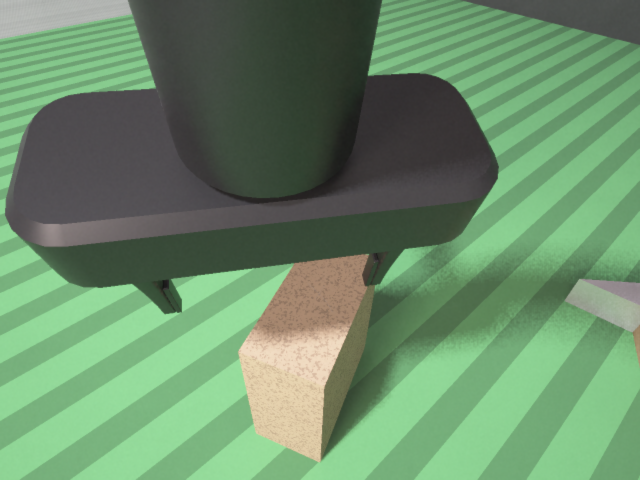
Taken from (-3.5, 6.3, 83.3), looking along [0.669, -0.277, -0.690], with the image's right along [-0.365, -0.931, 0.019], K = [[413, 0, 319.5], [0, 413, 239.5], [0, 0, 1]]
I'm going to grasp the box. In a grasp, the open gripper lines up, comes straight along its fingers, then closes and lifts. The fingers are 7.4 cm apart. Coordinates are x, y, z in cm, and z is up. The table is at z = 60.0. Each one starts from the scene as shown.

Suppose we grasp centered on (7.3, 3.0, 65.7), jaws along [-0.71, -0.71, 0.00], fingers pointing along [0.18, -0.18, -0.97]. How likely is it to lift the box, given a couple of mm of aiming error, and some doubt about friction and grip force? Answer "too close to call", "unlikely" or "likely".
likely

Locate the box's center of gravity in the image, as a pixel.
(315, 349)

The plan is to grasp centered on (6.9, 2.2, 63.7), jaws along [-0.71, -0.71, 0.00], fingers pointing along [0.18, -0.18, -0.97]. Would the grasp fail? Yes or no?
No

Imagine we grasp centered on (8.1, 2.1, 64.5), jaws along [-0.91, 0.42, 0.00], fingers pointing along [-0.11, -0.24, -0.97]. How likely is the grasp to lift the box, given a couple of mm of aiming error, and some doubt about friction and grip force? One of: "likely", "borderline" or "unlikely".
unlikely

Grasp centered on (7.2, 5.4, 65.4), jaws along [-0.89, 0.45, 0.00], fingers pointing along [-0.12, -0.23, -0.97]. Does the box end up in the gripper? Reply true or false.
false

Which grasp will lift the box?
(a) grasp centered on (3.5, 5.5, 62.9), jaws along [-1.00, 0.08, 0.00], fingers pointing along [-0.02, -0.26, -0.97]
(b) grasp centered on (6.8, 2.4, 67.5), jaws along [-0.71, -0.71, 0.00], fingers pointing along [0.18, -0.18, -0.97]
(b)

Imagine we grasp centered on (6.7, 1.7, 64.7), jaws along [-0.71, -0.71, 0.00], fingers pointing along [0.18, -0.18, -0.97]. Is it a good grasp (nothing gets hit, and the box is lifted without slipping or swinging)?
Yes.
